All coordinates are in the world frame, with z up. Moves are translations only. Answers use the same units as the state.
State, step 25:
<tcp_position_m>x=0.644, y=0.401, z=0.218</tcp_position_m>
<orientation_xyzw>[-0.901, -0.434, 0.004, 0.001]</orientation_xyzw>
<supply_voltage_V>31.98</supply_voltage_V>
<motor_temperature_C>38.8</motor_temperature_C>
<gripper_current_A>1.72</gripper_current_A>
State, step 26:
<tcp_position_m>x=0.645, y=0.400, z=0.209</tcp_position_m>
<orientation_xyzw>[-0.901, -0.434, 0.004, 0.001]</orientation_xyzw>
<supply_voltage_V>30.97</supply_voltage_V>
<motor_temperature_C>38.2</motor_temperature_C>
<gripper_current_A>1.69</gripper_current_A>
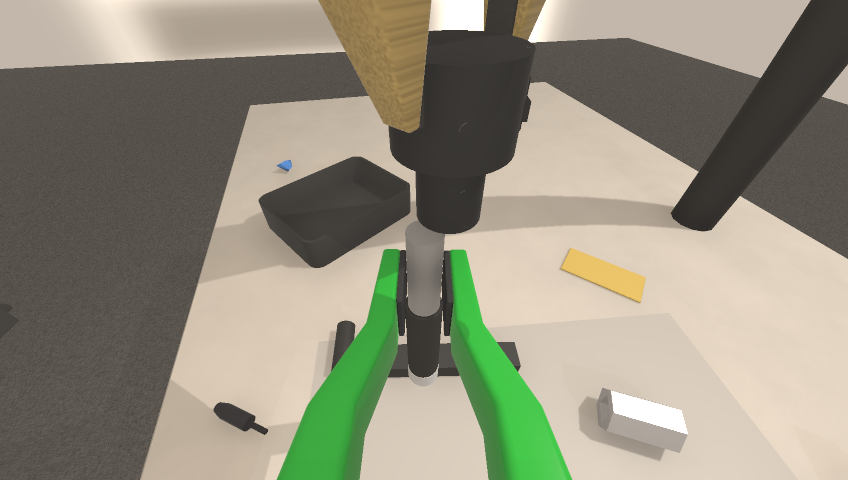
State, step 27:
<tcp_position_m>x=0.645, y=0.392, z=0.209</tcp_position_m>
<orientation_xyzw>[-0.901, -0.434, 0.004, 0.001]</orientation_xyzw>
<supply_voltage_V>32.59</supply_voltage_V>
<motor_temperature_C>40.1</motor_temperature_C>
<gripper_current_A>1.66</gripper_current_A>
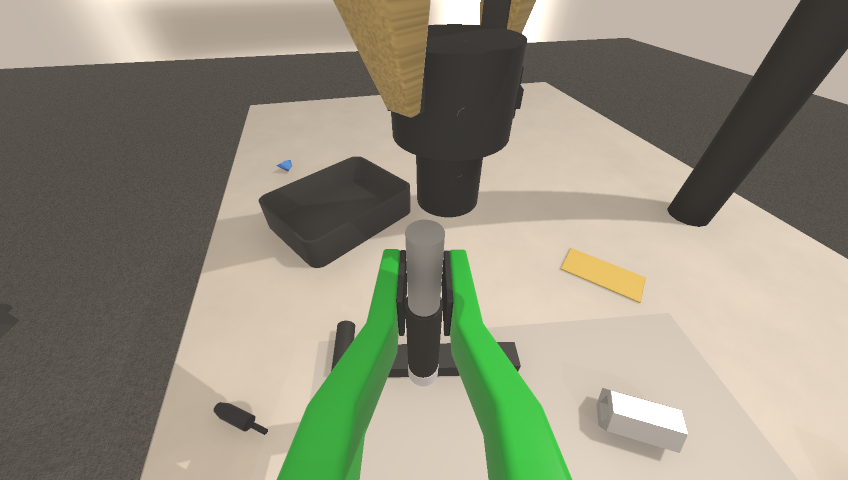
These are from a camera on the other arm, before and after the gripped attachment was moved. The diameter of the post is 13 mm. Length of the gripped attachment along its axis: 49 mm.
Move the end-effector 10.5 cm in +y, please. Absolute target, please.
x=0.645, y=0.497, z=0.209
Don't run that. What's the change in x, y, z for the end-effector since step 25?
x=0.001, y=-0.009, z=-0.009
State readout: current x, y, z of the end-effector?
x=0.645, y=0.392, z=0.209
